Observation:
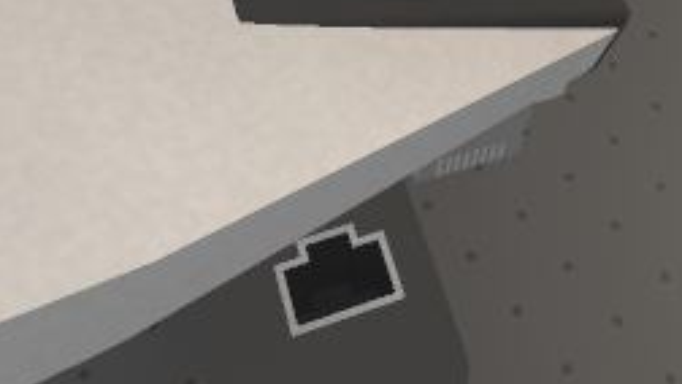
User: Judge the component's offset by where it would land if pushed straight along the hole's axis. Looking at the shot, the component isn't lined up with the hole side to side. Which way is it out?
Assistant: Right

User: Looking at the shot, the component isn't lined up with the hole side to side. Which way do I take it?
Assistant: Left

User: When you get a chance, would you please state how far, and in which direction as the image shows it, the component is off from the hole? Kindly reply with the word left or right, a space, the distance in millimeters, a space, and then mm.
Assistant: right 13 mm

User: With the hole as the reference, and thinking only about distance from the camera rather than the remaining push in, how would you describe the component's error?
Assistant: Further from the camera than the target

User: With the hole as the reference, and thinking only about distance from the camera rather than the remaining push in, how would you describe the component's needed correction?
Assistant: Closer to the camera
